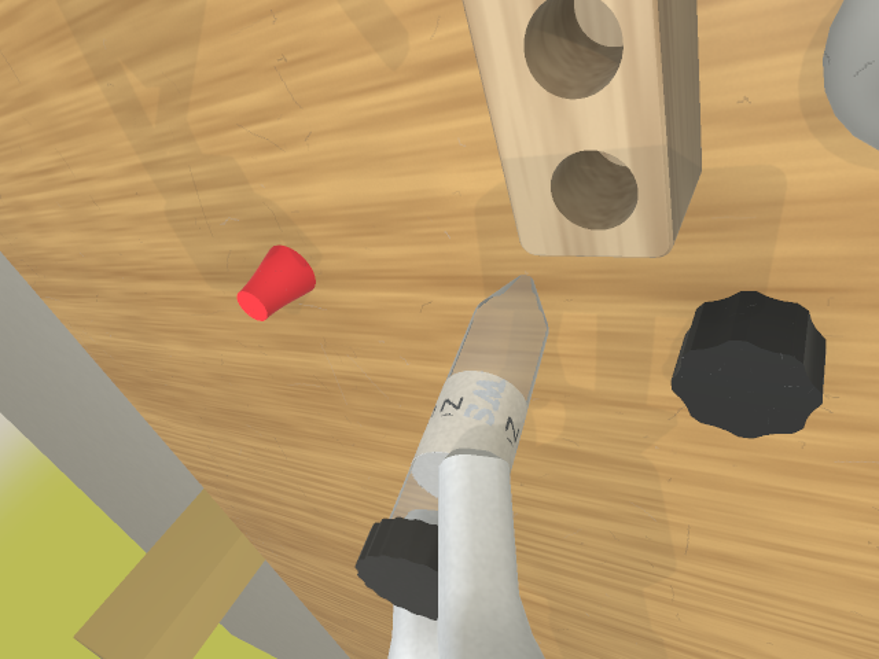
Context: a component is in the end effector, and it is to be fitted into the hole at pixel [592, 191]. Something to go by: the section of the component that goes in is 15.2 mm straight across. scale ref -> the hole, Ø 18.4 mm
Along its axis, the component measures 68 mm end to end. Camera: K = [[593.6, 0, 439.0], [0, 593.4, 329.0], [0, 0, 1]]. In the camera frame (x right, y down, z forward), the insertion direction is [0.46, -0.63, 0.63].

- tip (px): (525, 281)
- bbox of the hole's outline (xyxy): [550, 150, 638, 229]
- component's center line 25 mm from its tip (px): (496, 366)
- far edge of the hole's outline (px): (573, 223)
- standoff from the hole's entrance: 16.1 mm
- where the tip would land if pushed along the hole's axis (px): (550, 240)
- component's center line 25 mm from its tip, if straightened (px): (476, 359)

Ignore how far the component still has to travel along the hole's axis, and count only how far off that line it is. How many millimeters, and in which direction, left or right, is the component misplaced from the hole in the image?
2.2 mm, left

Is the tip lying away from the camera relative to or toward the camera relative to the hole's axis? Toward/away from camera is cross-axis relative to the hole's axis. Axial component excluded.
away

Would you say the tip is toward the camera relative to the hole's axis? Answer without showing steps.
no

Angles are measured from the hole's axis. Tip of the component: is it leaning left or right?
Left.

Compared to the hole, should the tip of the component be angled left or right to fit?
Right.
